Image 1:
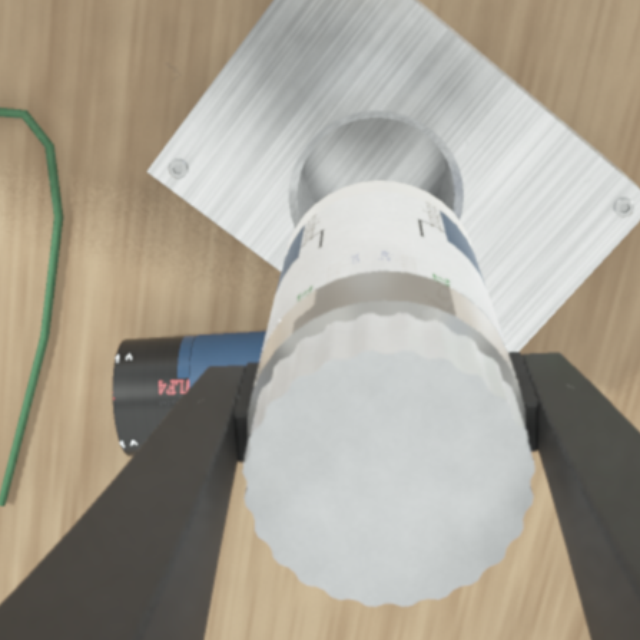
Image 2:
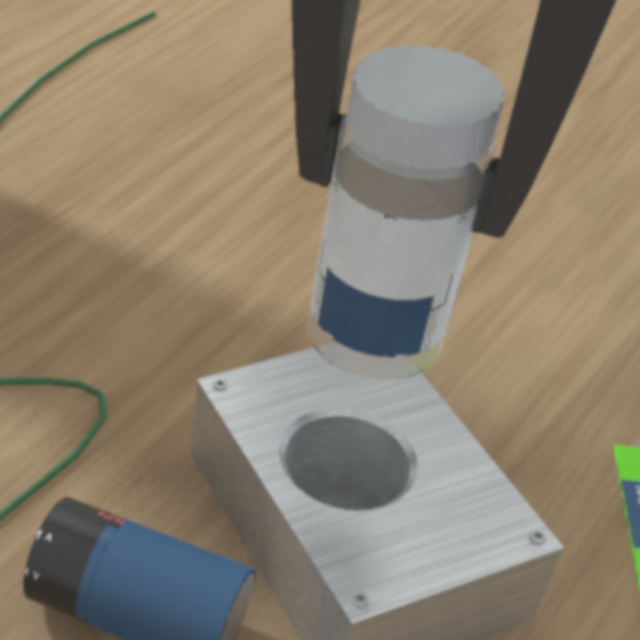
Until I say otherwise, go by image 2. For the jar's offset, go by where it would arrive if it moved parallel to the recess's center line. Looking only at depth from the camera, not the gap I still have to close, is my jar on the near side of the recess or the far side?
It's on the near side.
